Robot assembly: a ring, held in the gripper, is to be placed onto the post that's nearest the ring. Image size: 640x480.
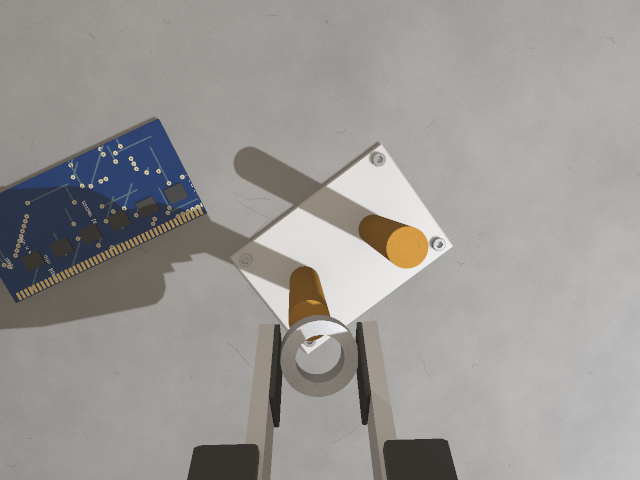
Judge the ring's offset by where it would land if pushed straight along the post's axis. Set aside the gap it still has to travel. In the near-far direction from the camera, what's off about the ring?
It's too far from the camera.
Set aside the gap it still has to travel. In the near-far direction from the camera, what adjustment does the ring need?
Move it nearer the camera.
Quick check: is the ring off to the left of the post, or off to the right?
It's off to the right.
